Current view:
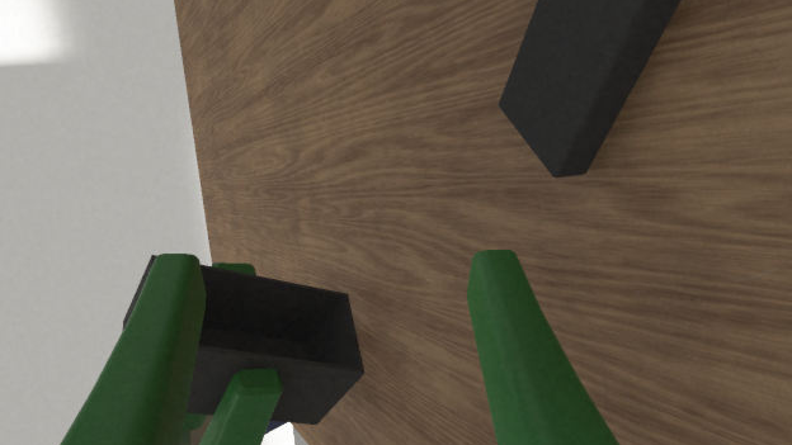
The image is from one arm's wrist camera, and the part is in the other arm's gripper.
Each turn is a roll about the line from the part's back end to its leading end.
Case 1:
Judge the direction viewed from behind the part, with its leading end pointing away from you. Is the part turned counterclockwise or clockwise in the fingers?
Counterclockwise
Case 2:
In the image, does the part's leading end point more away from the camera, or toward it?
Toward
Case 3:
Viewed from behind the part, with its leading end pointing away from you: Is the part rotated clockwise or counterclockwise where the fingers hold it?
Counterclockwise
